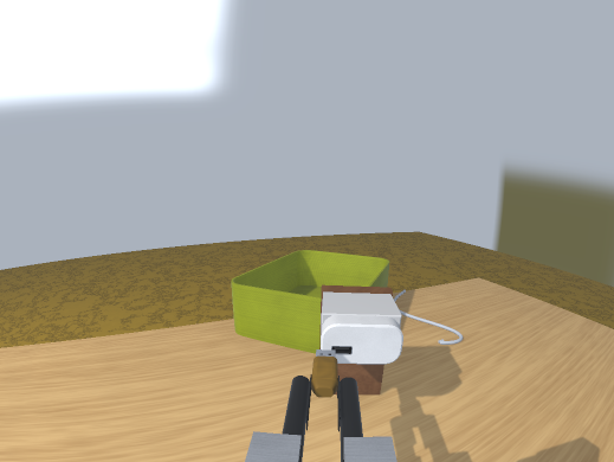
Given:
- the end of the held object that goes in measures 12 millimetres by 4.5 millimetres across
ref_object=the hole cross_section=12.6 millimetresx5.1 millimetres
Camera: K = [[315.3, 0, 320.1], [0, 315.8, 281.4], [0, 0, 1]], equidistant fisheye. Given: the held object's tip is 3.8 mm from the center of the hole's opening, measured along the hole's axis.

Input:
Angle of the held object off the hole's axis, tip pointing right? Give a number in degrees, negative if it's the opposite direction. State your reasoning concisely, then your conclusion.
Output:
Tip at (325, 352)
30 mm back along its center line: (324, 379)
If it were straight, that would be at (324, 379)
The difference has a component of 0.2 px right
At about 1.82 px/mm, that's 0.2 / 1.82 = 0.1 mm
Its back end leans asin(0.1 / 30) = 0° that way
Final answer: 0
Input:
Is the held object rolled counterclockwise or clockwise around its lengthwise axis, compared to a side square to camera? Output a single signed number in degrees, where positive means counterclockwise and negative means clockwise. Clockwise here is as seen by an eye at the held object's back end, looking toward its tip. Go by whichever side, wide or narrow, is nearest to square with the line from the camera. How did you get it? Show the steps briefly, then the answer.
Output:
Across its tip, its midline runs from (316, 352) to (335, 353)
Square to the camera, that would run from (316, 352) to (335, 353)
So it's rolled about 0°
Final answer: 0
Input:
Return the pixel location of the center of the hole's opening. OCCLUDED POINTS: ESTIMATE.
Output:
(341, 350)
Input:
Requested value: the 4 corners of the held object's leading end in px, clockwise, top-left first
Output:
(316, 349), (335, 350), (335, 356), (316, 355)
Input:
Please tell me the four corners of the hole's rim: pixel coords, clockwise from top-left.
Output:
(332, 346), (351, 347), (351, 353), (331, 353)
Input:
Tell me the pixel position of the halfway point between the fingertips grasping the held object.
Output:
(324, 382)
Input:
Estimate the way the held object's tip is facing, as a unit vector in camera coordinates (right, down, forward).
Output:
[0.03, -0.30, 0.95]
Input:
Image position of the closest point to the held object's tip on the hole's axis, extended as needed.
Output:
(341, 353)
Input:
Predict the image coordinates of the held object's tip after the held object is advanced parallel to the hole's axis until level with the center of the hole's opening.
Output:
(325, 349)
